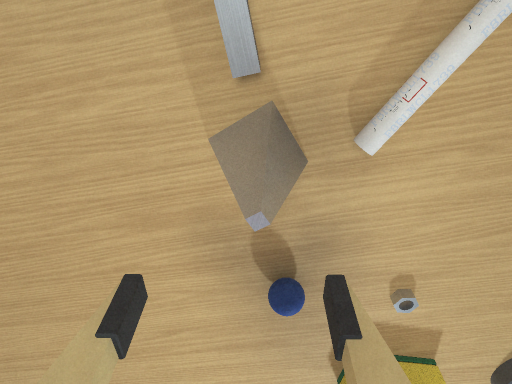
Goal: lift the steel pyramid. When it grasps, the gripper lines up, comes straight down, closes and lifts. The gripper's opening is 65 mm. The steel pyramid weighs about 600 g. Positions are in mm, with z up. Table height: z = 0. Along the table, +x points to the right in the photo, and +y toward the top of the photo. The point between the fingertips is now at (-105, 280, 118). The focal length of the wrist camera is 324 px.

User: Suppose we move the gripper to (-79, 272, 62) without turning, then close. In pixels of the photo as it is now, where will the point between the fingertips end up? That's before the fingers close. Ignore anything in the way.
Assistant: (292, 214)

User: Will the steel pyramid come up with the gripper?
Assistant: No.

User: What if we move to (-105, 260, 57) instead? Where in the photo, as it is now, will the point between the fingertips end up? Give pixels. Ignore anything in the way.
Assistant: (243, 227)

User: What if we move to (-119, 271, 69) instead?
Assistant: (215, 222)
